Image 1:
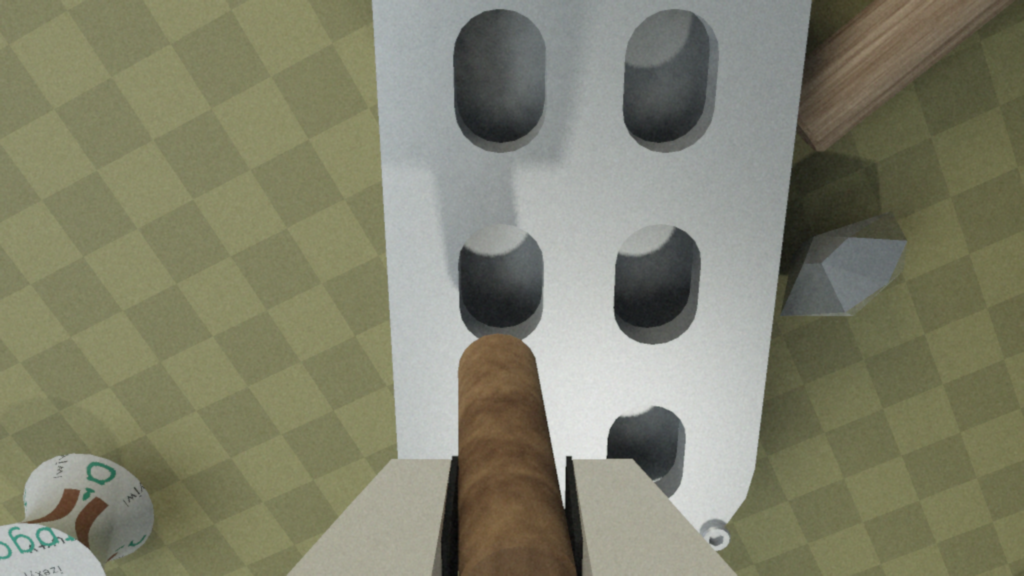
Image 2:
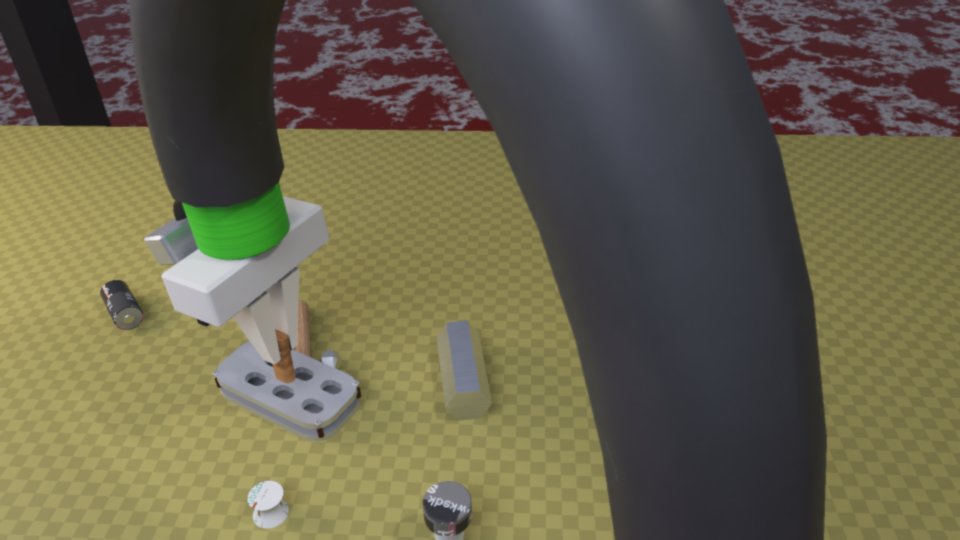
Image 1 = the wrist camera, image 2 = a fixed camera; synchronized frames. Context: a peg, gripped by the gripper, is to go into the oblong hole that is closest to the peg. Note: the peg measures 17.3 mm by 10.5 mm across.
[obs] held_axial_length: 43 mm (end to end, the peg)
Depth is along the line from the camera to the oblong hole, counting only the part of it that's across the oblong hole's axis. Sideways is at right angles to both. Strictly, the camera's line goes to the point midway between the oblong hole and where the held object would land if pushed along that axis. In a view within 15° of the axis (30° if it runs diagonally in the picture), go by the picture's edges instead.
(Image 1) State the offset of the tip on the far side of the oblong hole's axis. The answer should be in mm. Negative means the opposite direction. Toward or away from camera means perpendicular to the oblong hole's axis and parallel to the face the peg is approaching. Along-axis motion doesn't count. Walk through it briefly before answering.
Image 1: tip at (497, 391), oblong hole at (501, 286)
Image 2: tip at (285, 377), oblong hole at (283, 392)
Let g be the gap along the axis, d the offset away from image 1's camera, and s the offset to the right in image 1
s ≈ 0.0 mm
In image 1 it looks 14.0 mm out along the axis: 0.38 g + 0.93 d = 14.0
In image 2 it looks 10.5 mm out along the axis: 0.71 g - 0.56 d + 0.42 s = 10.5
Solving: g = 20.2 mm, d = 6.8 mm
=> 6.8

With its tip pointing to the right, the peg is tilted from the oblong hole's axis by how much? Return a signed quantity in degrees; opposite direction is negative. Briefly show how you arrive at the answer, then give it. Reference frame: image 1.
Tip at (497, 391)
30 mm back along its center line: (510, 529)
If it were straight, that would be at (493, 534)
The difference has a component of 16.8 px to the right
At about 9.77 px/mm, that's 16.8 / 9.77 = 1.7 mm
Its tail end leans asin(1.7 / 30) = 3° that way, so its tip points to the left
=> -3

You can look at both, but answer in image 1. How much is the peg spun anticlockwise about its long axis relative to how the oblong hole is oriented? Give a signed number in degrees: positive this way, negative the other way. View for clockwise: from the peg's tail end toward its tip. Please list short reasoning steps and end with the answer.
Across its tip, its midline runs from (462, 392) to (533, 390)
Matched to the oblong hole, that would run from (462, 392) to (533, 390)
So it's rolled about 0°
=> 0

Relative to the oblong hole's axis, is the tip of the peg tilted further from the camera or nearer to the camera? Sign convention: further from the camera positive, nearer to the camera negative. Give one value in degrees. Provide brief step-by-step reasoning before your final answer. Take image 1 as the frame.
If it were straight, the peg would be seen about 29° from end-on
It's seen about 28° from end-on
Its tail end leans 29 - 28 = 1° nearer to the camera, so its tip points further from the camera
=> 1
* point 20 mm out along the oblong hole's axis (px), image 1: (499, 344)
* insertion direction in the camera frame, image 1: [0.00, -0.38, 0.92]
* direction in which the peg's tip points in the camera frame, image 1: [-0.06, -0.36, 0.93]
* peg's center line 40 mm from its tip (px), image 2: (277, 338)
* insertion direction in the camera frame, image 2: [0.02, 0.79, 0.61]
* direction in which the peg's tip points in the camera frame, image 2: [0.00, 0.83, 0.56]
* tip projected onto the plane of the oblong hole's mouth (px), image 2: (290, 395)
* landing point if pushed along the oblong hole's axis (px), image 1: (499, 327)

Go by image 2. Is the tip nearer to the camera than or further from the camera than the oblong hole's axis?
nearer

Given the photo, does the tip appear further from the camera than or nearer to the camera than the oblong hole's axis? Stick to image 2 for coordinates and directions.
nearer

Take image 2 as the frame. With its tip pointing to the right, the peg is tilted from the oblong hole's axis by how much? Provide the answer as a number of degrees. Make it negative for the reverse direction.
-2

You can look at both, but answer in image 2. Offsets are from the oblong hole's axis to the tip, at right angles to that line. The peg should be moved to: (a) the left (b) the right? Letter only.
a

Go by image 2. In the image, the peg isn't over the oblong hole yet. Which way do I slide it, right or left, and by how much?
Left, 4.1 mm
